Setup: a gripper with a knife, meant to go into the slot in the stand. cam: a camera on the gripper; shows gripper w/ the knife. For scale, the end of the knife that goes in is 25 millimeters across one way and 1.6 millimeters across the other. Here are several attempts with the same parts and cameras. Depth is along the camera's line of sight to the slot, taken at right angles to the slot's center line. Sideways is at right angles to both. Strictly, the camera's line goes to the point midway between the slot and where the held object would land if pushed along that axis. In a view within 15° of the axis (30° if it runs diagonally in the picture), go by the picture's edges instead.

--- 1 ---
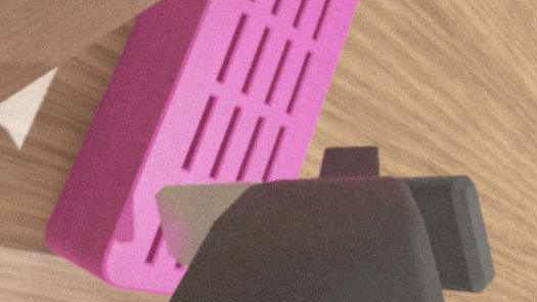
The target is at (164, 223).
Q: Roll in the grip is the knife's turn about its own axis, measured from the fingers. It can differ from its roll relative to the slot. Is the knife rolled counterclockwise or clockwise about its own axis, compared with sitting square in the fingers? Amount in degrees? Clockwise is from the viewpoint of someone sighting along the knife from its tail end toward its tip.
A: 0°
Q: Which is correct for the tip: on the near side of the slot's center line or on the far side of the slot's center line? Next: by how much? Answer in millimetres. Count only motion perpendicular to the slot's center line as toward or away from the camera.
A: 8.0 mm to the near side
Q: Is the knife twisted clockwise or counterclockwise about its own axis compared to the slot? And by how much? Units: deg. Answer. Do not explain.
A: 32° counterclockwise
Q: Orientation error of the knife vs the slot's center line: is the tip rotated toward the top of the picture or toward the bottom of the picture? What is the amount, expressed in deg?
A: 11° down
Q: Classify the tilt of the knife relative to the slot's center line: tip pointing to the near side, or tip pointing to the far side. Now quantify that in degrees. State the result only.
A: 8° to the far side
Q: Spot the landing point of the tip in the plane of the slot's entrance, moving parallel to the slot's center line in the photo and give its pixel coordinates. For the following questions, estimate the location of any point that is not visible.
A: (145, 217)
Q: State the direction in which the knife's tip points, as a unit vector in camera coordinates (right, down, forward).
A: [-0.77, 0.15, 0.62]

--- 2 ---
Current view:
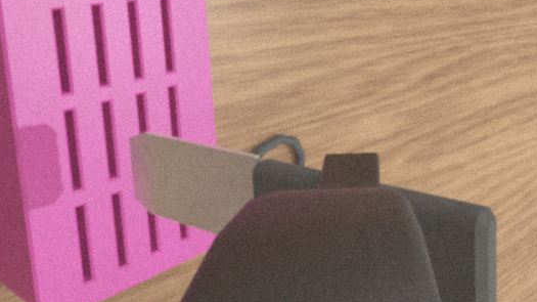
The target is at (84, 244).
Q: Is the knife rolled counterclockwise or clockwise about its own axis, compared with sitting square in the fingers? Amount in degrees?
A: 0°
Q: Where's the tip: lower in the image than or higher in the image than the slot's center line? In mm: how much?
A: 25.8 mm higher
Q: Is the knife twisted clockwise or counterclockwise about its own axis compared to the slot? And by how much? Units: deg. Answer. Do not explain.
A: 0°
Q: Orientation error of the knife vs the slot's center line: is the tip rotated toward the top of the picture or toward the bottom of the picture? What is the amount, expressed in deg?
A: 4° down
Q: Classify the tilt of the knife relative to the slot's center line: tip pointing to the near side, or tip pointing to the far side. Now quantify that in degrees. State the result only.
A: 4° to the near side
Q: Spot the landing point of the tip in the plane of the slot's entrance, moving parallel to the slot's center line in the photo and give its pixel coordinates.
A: (94, 153)
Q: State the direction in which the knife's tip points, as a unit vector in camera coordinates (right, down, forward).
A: [-0.84, -0.07, 0.53]

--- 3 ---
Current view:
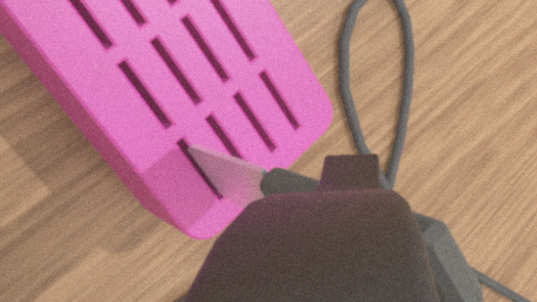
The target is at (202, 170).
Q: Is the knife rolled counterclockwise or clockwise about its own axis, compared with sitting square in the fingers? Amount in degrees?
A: 28° counterclockwise
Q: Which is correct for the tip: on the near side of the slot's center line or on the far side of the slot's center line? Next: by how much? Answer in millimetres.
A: 0.1 mm to the far side
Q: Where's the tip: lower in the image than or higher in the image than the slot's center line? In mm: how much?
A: 0.2 mm higher
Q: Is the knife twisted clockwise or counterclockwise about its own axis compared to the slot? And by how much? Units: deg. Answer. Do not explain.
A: 0°
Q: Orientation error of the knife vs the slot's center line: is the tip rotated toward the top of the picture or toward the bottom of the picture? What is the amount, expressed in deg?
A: 0°
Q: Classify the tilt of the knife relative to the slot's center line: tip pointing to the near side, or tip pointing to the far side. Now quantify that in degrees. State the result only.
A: 0°
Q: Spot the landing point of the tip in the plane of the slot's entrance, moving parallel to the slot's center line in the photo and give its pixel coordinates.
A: (202, 169)
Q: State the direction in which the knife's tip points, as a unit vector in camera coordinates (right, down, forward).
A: [-0.64, -0.03, 0.77]

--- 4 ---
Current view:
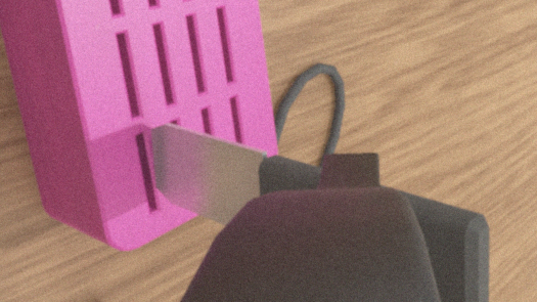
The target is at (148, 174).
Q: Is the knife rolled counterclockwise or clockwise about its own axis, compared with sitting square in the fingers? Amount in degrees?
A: 0°
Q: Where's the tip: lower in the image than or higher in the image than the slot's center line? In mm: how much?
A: 5.1 mm higher
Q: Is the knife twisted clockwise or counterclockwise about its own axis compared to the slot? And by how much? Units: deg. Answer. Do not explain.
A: 5° clockwise
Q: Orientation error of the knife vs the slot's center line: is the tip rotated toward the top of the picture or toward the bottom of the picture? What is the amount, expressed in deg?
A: 1° up
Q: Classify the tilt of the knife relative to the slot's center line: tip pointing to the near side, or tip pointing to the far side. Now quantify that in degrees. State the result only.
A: 1° to the far side
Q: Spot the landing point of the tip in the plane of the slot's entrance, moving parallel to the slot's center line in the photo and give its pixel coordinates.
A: (154, 158)
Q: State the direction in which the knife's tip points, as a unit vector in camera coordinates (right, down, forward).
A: [-0.79, -0.10, 0.61]

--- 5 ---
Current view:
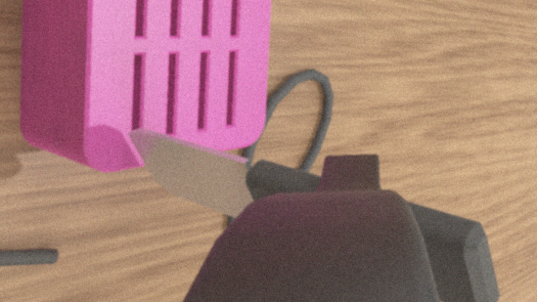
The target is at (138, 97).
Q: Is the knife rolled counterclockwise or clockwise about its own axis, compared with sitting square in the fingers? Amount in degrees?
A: 23° counterclockwise
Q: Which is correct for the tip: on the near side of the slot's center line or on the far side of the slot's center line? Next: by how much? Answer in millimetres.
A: 6.6 mm to the far side
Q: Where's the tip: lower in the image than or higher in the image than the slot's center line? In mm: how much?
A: 16.5 mm lower
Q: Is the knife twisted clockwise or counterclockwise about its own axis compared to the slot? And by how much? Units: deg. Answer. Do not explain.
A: 31° counterclockwise
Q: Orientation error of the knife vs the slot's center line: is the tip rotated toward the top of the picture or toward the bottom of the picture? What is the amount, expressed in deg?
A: 0°
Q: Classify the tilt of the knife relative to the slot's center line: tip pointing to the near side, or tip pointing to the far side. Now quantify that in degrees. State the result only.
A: 2° to the near side
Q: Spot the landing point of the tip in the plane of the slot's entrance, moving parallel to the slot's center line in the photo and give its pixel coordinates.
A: (137, 155)
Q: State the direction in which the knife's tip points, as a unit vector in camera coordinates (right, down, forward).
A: [-0.82, -0.11, 0.56]

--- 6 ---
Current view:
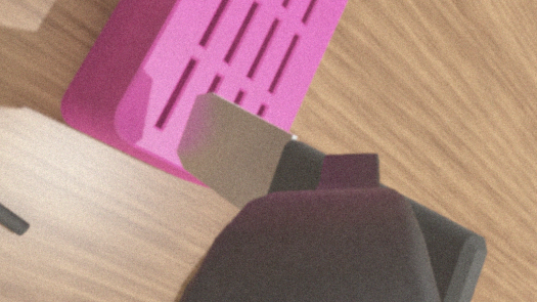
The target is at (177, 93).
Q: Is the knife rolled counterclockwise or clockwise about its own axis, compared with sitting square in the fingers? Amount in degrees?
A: 24° clockwise
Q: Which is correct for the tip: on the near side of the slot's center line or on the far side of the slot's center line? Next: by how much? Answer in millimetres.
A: 2.8 mm to the near side
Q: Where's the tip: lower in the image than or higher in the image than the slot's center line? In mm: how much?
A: 9.0 mm lower
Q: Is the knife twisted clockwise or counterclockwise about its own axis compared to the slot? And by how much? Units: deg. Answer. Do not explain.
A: 15° counterclockwise
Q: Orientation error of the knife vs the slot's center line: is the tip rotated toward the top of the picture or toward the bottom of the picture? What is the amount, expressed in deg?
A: 10° up
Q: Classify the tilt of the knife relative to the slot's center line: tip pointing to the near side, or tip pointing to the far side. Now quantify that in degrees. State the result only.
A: 3° to the far side
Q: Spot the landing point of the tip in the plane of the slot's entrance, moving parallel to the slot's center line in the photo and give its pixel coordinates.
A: (163, 117)
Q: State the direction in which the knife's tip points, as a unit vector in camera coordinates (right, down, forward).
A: [-0.69, -0.21, 0.69]

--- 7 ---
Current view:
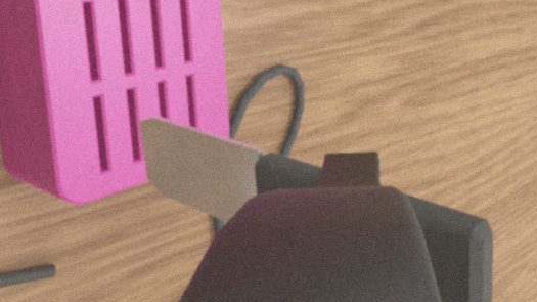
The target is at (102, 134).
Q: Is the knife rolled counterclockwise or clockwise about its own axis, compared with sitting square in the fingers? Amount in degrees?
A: 4° counterclockwise
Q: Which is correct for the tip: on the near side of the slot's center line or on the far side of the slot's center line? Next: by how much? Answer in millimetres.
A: 3.5 mm to the near side
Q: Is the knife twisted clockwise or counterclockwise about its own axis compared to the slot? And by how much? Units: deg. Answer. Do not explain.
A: 4° counterclockwise
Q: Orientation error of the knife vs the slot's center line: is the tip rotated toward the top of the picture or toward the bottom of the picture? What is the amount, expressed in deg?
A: 2° up
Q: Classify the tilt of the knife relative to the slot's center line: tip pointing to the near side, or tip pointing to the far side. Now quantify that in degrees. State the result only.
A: 2° to the near side
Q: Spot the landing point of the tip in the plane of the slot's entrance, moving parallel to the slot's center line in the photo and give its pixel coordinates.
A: (92, 133)
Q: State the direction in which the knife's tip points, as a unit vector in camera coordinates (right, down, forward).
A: [-0.81, -0.13, 0.57]

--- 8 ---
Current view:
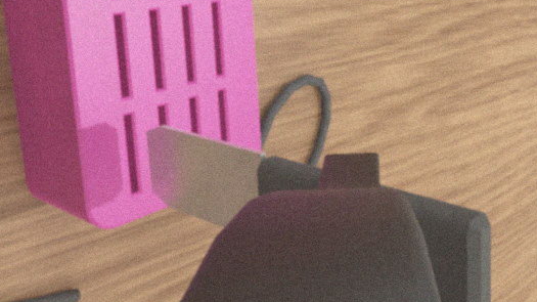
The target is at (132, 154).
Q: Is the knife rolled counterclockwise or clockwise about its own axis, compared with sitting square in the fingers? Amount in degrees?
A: 0°
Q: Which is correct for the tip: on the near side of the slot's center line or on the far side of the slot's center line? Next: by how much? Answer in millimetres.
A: 0.0 mm
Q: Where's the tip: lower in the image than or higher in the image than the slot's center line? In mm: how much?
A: 0.0 mm
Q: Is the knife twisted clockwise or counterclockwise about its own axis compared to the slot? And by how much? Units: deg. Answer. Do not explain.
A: 0°
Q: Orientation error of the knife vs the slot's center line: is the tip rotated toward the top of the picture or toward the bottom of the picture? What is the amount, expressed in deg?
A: 0°
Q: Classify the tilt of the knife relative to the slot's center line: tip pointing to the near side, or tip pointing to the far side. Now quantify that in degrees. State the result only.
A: 0°
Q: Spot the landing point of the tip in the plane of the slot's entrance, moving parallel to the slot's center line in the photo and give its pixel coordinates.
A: (132, 154)
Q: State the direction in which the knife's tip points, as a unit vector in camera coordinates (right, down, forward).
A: [-0.80, -0.09, 0.59]
